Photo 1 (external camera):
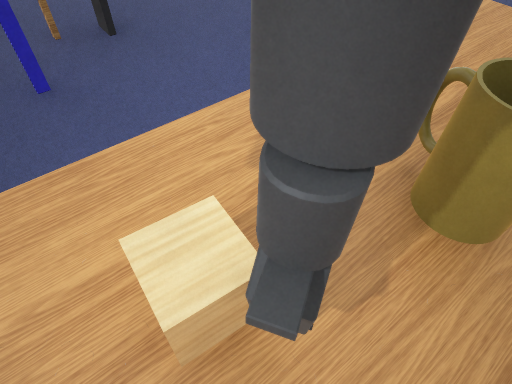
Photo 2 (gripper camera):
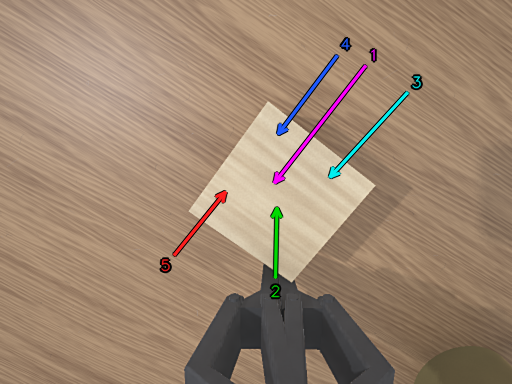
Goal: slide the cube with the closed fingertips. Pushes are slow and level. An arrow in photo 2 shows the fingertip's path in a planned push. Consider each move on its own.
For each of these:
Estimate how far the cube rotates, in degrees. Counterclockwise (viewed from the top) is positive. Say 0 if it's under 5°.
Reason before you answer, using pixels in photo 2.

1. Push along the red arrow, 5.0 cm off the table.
Center of mass: [276, 184]
Path: [174, 254] to [224, 192]
Looking along the push, its line passes 2.0 cm left of the center of mass.
Pushing on the left turns it clockwise.
Answer: -25

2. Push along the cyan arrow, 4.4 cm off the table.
Center of mass: [276, 184]
Path: [407, 93] to [330, 176]
Looking along the push, its line passes 1.4 cm left of the center of mass.
Pushing on the left turns it clockwise.
Answer: -16
